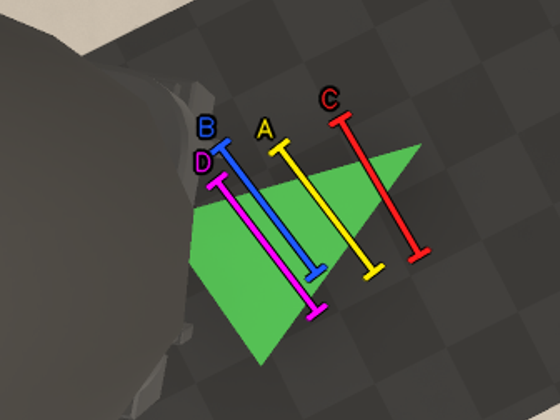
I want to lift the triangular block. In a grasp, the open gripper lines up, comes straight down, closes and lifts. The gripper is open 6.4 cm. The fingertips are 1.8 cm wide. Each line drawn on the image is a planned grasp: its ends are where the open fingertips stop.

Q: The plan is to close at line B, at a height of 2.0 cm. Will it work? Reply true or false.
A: false
